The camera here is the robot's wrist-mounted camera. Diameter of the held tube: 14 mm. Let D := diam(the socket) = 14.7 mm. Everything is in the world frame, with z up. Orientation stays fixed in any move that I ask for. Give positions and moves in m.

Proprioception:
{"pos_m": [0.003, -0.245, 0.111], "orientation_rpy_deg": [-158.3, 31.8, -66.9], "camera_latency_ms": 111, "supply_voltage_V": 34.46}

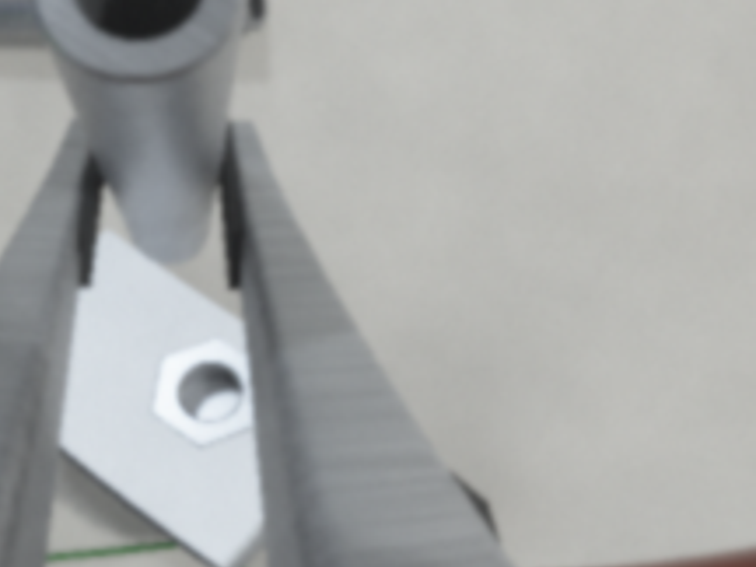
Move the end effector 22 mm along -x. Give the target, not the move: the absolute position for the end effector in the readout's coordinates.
[-0.019, -0.245, 0.111]
